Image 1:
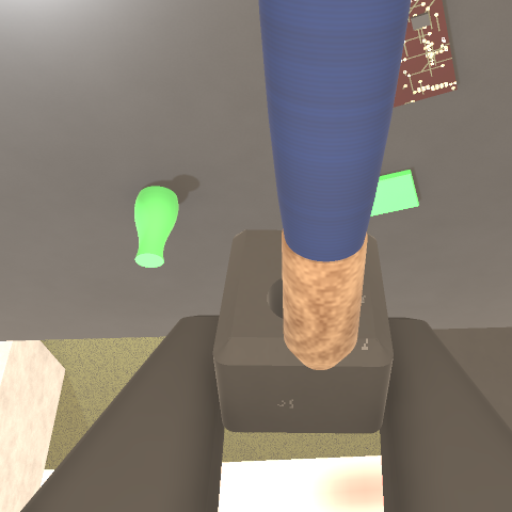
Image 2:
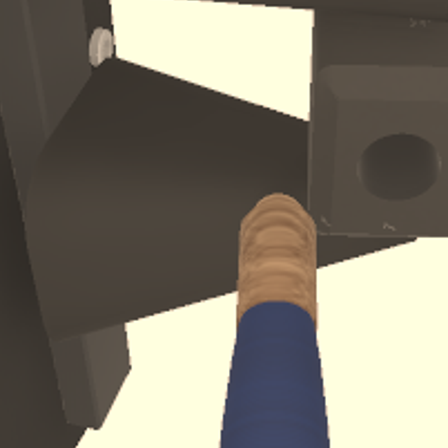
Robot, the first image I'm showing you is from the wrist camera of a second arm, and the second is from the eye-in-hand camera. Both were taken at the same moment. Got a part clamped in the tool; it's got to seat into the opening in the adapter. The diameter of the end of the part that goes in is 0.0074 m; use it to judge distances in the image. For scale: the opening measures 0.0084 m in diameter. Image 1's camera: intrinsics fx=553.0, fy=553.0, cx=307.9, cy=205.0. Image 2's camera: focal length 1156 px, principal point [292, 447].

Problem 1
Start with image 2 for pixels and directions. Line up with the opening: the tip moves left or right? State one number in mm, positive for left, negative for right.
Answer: -12.1
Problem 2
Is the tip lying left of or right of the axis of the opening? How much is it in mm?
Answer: Left, 12.1 mm
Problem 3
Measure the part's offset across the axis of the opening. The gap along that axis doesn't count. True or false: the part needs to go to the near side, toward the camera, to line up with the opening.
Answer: True
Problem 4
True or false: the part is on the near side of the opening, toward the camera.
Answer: False
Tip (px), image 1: [319, 352]
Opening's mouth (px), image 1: [300, 296]
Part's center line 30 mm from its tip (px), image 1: [330, 79]
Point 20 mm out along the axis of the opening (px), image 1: [301, 160]
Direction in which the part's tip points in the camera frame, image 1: [-0.01, 0.80, 0.59]
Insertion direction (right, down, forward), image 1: [-0.01, 0.80, 0.59]
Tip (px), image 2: [278, 211]
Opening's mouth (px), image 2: [399, 168]
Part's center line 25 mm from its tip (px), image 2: [275, 407]
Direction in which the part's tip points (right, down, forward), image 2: [0.00, -0.79, 0.61]
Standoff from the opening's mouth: 4.3 mm
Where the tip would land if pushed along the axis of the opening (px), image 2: [278, 182]
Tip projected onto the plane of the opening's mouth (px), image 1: [318, 378]
